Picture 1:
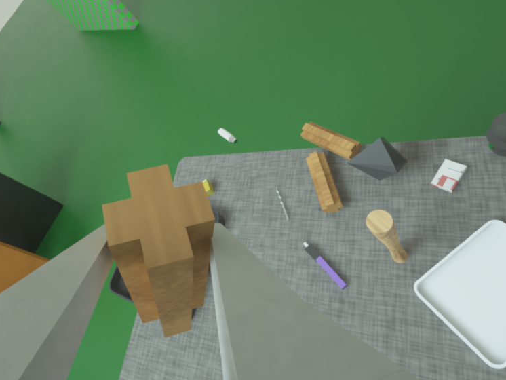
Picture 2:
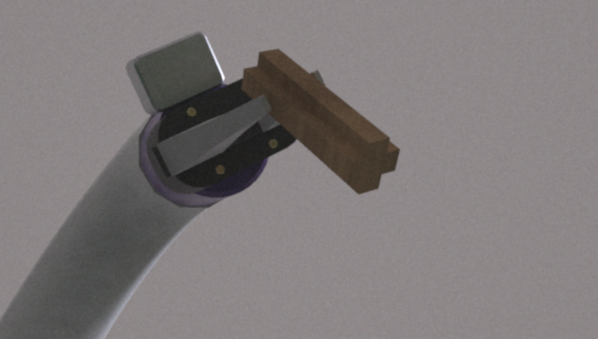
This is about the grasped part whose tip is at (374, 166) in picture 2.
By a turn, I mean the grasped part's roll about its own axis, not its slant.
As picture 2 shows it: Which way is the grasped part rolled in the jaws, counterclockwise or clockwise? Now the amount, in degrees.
clockwise, 15°
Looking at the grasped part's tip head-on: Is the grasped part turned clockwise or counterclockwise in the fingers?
clockwise
